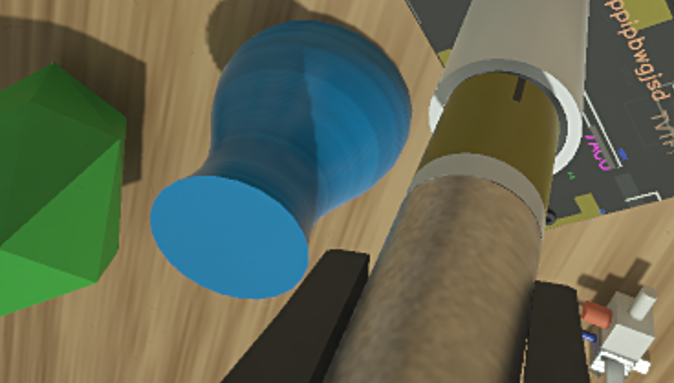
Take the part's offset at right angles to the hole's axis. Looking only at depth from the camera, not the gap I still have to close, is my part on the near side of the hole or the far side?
It's on the near side.
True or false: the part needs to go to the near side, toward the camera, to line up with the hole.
False
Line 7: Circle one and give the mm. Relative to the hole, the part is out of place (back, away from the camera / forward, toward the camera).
Forward, toward the camera, 3.0 mm
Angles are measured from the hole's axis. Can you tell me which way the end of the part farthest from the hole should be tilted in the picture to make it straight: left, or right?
Right
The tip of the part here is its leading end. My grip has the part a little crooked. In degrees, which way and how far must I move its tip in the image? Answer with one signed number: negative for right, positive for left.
2°
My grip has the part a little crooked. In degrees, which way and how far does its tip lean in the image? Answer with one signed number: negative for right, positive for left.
-2°
